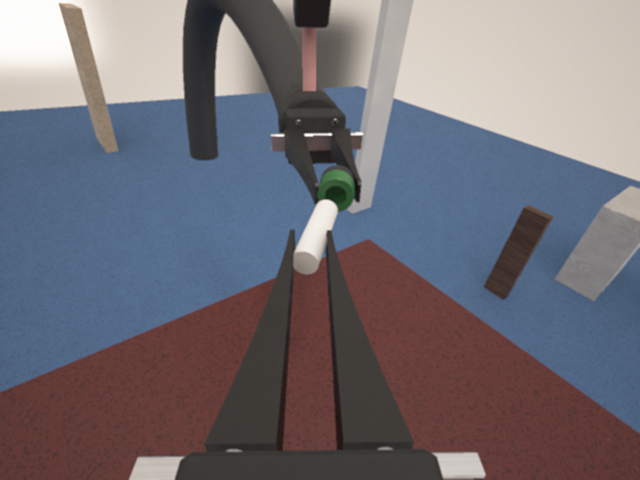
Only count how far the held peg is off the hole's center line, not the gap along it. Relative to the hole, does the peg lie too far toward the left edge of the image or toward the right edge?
It lies too far toward the left edge.
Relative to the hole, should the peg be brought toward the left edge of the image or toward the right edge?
It should be brought toward the right edge.
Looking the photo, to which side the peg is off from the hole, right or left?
Left
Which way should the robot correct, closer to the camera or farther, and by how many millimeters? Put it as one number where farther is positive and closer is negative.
-4.2 mm
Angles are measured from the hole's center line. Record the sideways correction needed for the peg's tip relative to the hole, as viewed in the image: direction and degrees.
Left, 7°
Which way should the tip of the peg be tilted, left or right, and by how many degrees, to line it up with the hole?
Left, 7 degrees
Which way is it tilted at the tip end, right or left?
right
